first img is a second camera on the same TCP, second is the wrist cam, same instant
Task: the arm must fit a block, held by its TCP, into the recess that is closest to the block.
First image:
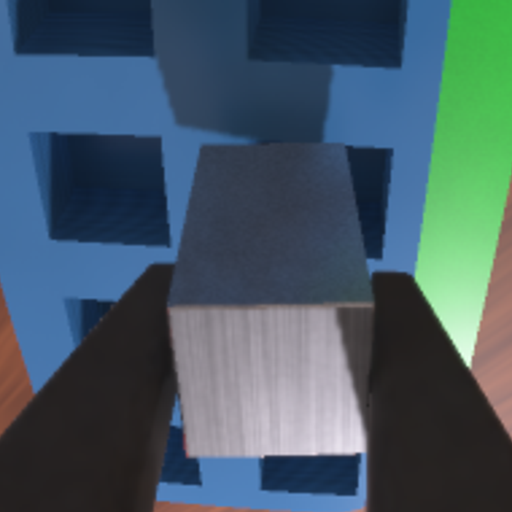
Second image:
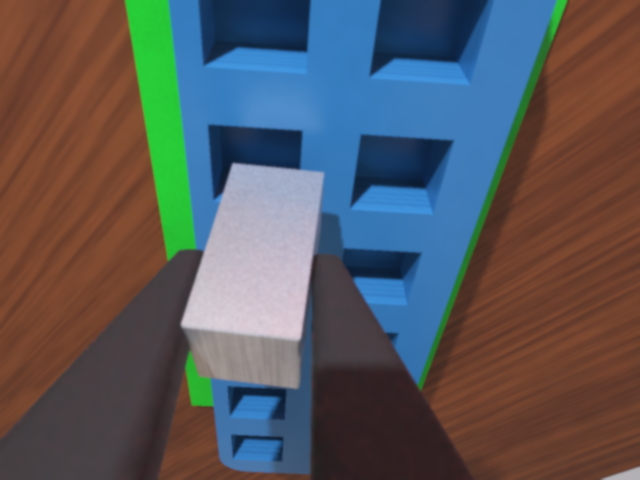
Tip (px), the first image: [273, 206]
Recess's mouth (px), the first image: [318, 202]
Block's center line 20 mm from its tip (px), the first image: [273, 290]
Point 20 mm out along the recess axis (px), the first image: [309, 303]
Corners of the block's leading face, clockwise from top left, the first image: [201, 144], [344, 141], [341, 265], [209, 267]
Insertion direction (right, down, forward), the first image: [0.01, -0.63, 0.77]
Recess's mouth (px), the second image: [255, 167]
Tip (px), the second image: [279, 199]
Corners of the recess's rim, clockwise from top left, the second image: [207, 124], [302, 130], [298, 206], [213, 201]
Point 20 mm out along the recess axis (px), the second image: [245, 227]
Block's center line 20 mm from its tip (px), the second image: [262, 277]
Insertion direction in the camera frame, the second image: [0.01, -0.65, 0.76]
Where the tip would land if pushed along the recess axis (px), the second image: [281, 182]
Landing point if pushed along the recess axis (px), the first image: [278, 180]
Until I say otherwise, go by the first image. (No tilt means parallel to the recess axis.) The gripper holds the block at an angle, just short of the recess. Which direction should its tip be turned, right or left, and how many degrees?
Right, 4 degrees
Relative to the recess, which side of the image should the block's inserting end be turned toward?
Right
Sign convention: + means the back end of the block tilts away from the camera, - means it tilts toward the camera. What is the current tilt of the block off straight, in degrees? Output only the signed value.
-10
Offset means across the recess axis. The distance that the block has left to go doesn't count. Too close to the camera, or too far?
Too close.
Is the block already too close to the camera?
Yes
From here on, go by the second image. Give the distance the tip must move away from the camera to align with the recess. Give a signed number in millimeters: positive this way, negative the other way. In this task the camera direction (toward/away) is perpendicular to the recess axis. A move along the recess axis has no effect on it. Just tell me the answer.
-3
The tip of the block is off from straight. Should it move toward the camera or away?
away
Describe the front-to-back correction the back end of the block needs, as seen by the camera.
Leaning toward the camera
